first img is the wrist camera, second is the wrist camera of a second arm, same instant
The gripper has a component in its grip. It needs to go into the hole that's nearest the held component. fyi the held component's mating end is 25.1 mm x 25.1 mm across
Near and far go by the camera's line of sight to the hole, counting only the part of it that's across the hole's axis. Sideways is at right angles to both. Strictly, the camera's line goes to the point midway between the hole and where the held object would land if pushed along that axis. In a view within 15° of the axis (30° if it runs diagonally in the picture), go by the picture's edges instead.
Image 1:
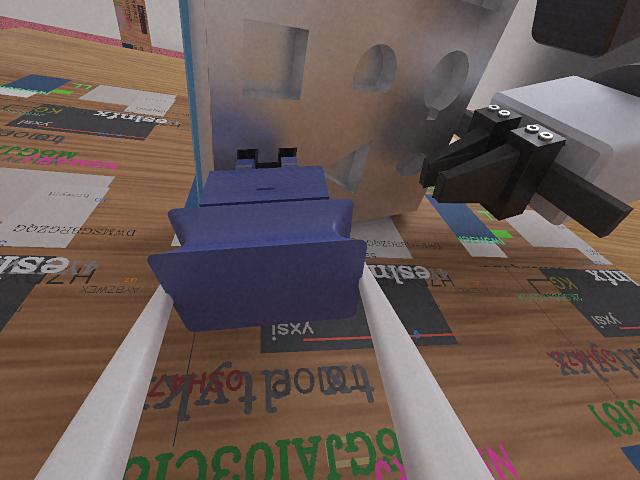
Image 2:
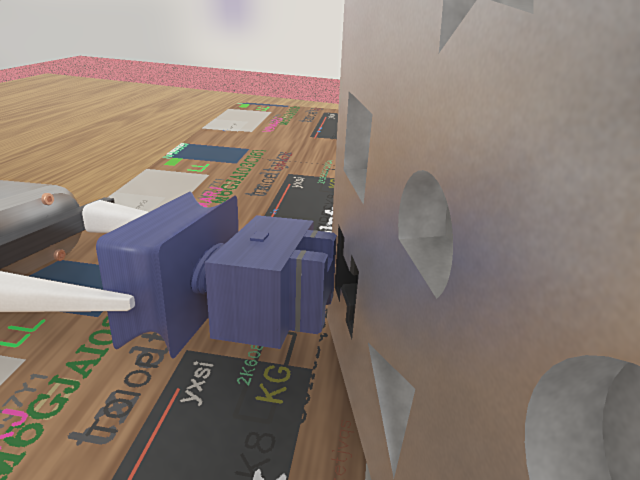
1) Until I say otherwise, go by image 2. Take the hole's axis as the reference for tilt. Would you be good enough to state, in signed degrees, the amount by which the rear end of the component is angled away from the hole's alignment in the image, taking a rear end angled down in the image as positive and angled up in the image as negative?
-12°
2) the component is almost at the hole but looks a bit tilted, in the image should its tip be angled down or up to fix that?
its tip should be angled up.
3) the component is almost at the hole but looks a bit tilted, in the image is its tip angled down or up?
its tip is angled down.
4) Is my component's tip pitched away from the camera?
No.
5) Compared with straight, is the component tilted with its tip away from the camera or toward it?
It's tilted with its tip toward the camera.
